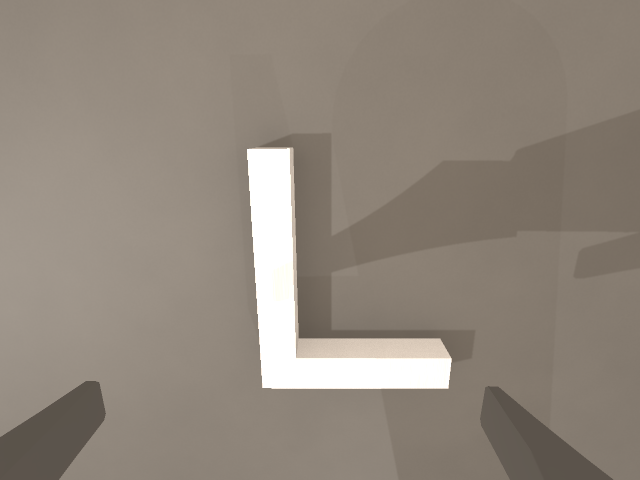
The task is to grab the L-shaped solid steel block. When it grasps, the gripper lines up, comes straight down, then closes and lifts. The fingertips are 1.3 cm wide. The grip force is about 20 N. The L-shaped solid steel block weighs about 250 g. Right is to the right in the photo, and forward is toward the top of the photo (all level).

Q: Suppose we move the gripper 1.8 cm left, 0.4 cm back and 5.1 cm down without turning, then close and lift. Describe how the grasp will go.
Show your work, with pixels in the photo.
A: Open fingertips: (136, 315) and (383, 318)
Their height above the table: 0.6 cm
Way in: clear.
The fingers overlap it by 0.8 cm from their tips.
Width at the pads: 1.4 cm
Once gripped, the pads press on it head-on.
Weight: about 250 g
Center of mass: (315, 310), 1.5 cm horizontally from the middle of where it's gripped
The pads can hold that.
Answer: It's held firmly, and lifts cleanly.

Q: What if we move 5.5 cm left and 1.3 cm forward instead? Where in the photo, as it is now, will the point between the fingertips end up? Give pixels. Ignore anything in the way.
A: (75, 357)

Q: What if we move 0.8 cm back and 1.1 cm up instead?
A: (288, 461)
